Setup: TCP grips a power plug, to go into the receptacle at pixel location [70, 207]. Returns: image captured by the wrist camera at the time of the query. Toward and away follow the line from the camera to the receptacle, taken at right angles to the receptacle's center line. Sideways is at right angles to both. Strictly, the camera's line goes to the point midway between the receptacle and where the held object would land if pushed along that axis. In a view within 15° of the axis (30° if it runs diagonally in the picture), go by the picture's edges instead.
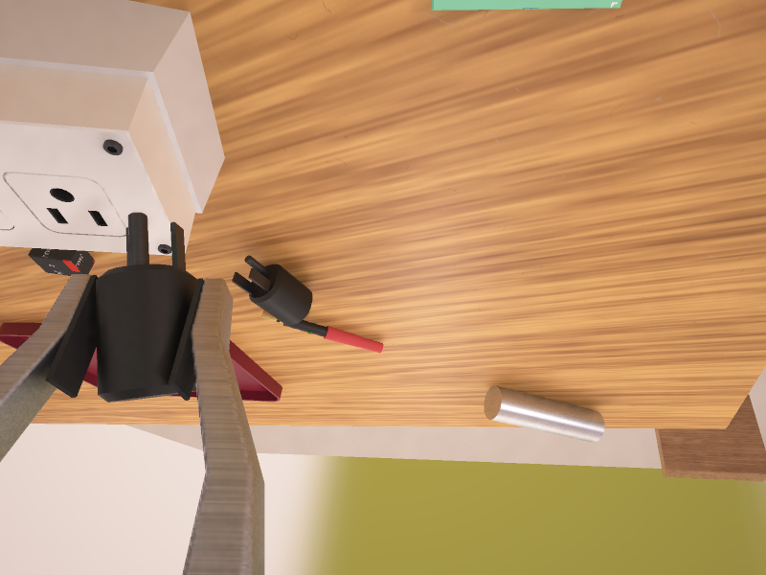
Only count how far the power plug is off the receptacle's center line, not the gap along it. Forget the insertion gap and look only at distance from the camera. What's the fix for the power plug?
Move it away from the camera.

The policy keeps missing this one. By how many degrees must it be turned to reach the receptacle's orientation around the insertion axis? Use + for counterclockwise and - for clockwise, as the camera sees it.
-6°

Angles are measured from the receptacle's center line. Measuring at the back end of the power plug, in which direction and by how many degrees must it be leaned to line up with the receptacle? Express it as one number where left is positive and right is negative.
+17°

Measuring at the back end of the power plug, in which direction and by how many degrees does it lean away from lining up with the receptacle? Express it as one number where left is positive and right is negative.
-17°

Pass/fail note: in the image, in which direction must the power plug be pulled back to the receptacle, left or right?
Left

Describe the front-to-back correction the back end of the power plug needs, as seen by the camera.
Leaning toward the camera

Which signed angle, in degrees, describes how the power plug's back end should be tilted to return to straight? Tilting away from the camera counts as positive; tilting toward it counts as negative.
-11°
